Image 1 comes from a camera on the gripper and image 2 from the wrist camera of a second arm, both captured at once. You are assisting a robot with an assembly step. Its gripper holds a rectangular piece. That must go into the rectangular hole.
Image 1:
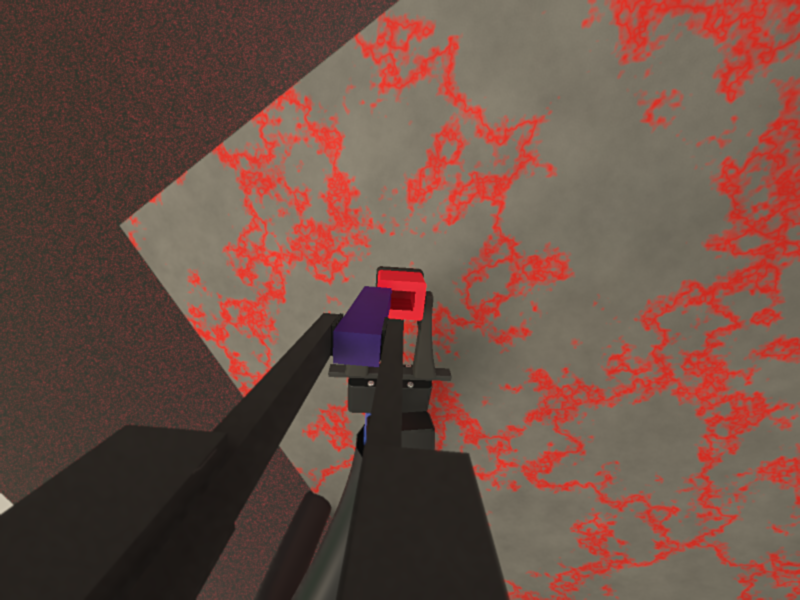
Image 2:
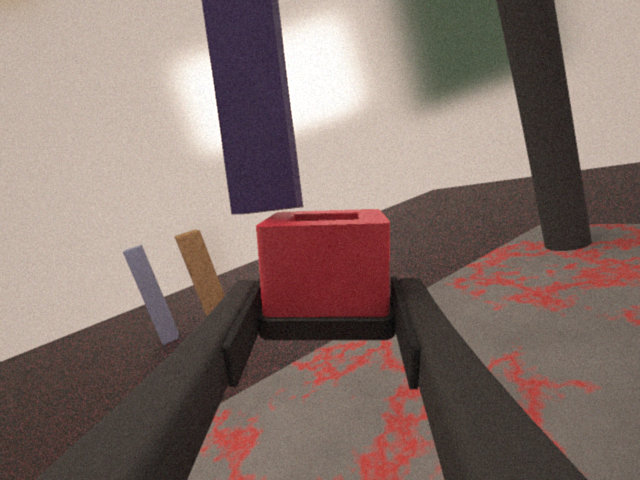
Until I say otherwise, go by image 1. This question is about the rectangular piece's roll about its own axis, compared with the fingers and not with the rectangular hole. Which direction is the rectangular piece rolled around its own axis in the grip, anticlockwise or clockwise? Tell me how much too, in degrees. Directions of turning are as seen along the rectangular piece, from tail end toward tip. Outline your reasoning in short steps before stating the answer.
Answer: Across its tip, its midline runs from [364, 295] to [390, 297]
Square in the fingers, that would run from [364, 295] to [390, 297]
So it's rolled about 0°
Answer: 0 deg
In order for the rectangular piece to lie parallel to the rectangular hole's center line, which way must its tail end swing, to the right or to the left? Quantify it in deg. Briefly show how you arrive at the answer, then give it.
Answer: Tip at [377, 296]
50 mm back along its center line: [367, 321]
If it were straight, that would be at [375, 333]
The difference has a component of 7.2 px to the left
At about 2.02 px/mm, that's 7.2 / 2.02 = 3.6 mm
Its tail end leans asin(3.6 / 50) = 4° that way, so its tip points to the right
Answer: Right, 4 deg
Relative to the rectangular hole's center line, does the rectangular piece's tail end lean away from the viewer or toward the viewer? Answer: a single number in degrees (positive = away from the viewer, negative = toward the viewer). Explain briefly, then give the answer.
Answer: Tip at [377, 296]
50 mm back along its center line: [367, 321]
If it were straight, that would be at [375, 333]
The difference has a component of 11.9 px toward the viewer
At about 1.8 px/mm, that's 11.9 / 1.8 = 6.6 mm
Its tail end leans asin(6.6 / 50) = 8° that way, so its tip points away from the viewer
Answer: -8
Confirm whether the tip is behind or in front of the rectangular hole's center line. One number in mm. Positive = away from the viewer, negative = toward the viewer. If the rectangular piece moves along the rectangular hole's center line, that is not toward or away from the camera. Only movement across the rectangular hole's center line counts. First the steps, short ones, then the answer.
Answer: Image 1: tip at [377, 296], rectangular hole at [400, 300]
Image 2: tip at [269, 210], rectangular hole at [324, 216]
Let g be the gap along the axis, d the offset away from image 1's camera, and s the offset to the right in image 1
s ≈ -15.5 mm
In image 1 it looks -5.1 mm out along the axis: 0.38 g + 0.92 d + 0.1 s = -5.1
In image 2 it looks 2.2 mm out along the axis: 0.99 g - 0.14 d + 0.01 s = 2.2
Solving: g = 1.7 mm, d = -4.6 mm
Answer: -4.6
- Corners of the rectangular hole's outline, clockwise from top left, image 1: [387, 290], [415, 291], [413, 311], [386, 309]
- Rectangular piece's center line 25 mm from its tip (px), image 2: [258, 121]
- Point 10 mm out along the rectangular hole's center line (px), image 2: [323, 179]
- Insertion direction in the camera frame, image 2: [0.04, 0.98, 0.21]
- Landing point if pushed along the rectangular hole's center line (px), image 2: [270, 216]
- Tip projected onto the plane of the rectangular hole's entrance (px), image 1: [377, 295]
